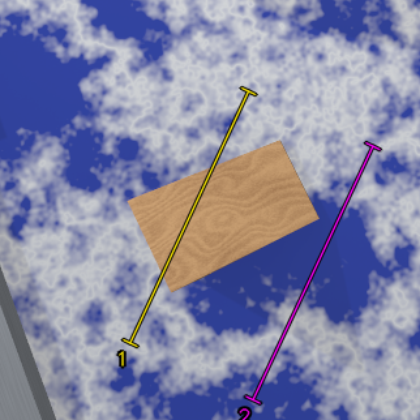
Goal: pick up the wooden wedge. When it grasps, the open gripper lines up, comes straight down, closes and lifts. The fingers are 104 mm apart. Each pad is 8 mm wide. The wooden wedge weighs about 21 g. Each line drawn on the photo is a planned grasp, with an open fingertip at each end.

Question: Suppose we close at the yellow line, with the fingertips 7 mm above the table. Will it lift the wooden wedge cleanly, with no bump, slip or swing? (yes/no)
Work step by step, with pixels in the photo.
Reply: Open fingertips: (130, 343) and (248, 91)
Way in: clear.
The fingers overlap it by 28 mm from their tips.
They meet a corner or a slope.
That's too steep for friction to hold.
Answer: no
